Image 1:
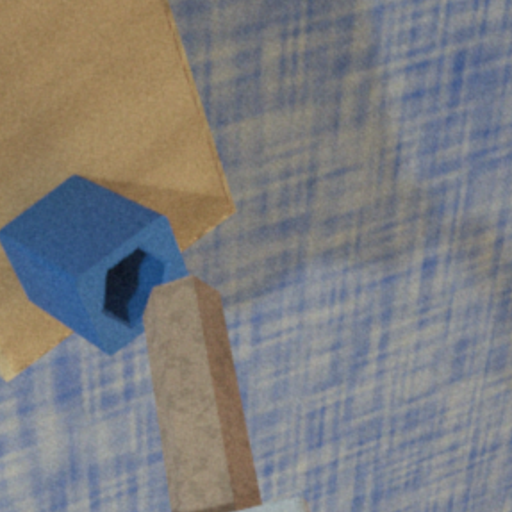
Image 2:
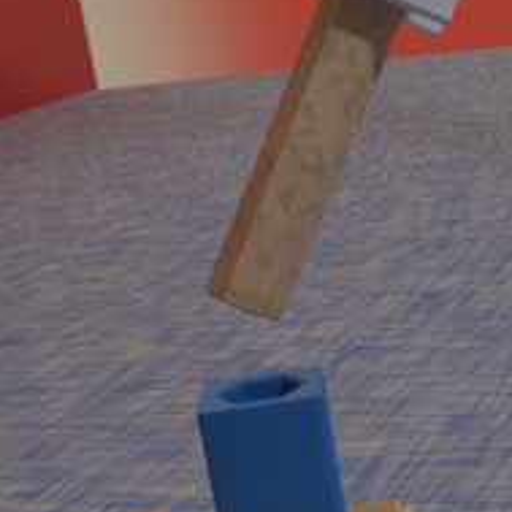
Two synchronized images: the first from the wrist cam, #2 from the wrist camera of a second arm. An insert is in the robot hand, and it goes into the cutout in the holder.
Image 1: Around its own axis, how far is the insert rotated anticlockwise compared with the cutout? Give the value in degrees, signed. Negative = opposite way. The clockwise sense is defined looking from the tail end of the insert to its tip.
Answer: 0.0

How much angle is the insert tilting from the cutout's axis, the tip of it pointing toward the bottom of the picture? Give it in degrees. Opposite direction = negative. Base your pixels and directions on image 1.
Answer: -31.9

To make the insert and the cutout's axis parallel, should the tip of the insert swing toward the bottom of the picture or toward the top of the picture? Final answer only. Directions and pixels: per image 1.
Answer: down

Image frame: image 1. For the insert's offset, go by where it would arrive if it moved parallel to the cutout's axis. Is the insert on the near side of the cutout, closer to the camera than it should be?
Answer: Yes

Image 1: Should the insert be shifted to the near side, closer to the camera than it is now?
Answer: No

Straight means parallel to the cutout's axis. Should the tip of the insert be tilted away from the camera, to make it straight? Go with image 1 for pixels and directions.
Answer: No
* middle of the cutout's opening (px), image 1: (136,287)
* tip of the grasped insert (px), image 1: (180,303)
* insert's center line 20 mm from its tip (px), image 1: (201,423)
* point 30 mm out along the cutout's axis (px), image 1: (275,368)
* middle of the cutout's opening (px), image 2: (261,388)
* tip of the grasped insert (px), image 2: (242,307)
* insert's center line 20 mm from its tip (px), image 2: (303,154)
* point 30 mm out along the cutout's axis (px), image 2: (218,152)
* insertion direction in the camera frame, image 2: [0.13, 0.95, 0.29]
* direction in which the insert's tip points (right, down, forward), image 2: [-0.38, 0.92, 0.05]
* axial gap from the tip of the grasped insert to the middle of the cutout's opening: 11.1 mm
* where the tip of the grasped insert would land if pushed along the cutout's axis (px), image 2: (258,393)
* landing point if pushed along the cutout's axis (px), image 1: (133,276)
